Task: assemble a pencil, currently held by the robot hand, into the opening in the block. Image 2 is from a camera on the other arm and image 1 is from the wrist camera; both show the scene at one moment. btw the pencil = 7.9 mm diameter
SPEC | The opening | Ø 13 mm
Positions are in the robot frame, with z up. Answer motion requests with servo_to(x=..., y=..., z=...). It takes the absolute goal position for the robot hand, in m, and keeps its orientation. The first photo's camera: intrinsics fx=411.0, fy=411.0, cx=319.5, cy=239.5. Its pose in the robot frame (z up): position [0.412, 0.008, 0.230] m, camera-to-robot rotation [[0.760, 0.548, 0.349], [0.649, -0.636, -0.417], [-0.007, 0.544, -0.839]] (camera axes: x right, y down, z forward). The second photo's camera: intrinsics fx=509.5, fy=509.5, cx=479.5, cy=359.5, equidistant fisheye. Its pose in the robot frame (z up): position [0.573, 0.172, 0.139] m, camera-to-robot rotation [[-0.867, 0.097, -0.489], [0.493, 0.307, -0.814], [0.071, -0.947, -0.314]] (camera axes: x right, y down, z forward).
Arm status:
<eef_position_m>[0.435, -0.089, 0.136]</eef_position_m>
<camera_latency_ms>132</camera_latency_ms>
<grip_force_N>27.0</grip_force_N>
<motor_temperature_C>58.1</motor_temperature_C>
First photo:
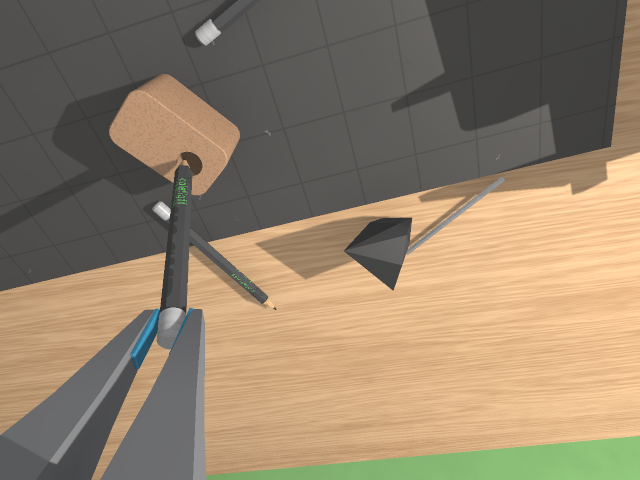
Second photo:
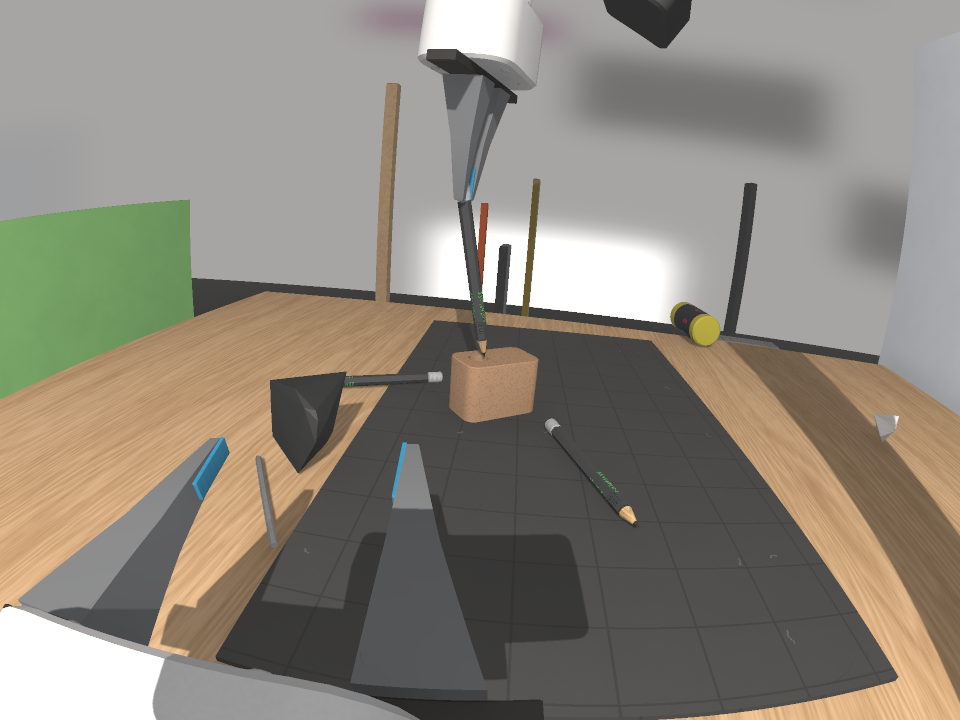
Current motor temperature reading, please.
58.1 C
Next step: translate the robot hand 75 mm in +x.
servo_to(x=0.510, y=-0.089, z=0.136)
